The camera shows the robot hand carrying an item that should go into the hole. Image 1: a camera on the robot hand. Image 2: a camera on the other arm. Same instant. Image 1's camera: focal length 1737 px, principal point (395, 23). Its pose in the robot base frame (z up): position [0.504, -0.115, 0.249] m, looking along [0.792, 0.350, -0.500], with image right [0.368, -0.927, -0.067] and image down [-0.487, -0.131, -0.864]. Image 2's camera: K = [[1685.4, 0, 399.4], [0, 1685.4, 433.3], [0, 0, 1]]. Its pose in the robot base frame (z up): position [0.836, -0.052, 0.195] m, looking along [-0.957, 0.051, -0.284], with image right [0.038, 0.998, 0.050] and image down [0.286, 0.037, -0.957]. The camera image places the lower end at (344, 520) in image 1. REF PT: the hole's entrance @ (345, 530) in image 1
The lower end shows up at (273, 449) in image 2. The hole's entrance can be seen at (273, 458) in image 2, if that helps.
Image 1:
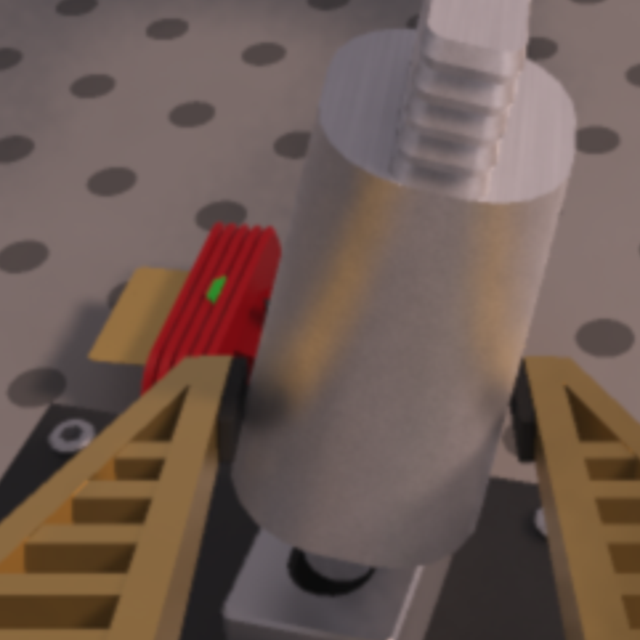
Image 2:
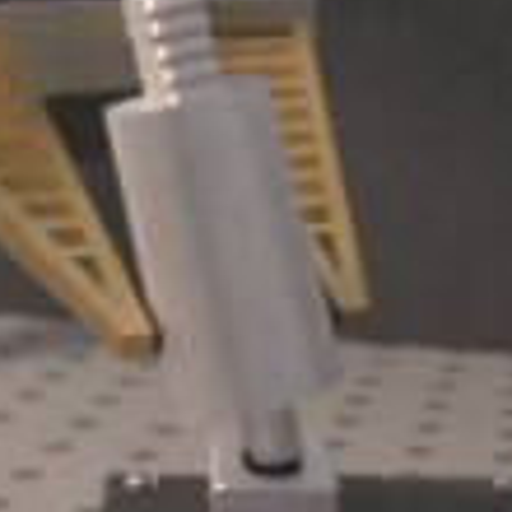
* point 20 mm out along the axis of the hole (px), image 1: (327, 371)
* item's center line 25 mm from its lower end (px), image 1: (392, 334)
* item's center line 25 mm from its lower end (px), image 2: (230, 277)
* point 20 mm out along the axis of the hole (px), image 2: (277, 318)
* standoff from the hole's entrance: 1.4 mm
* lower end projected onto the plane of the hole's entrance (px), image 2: (272, 458)
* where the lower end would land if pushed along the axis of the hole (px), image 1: (345, 531)
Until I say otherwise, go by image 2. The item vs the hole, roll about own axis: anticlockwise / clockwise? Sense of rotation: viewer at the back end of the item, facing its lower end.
anticlockwise
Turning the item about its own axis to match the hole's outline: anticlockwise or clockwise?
clockwise
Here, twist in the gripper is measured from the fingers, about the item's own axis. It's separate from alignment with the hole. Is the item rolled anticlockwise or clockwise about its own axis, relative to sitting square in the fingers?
clockwise
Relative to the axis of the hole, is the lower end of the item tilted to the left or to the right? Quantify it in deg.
15° right
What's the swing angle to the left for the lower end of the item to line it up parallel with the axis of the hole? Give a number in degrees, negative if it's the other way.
+15
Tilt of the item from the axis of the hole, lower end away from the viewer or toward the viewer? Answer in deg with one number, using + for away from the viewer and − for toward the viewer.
+1
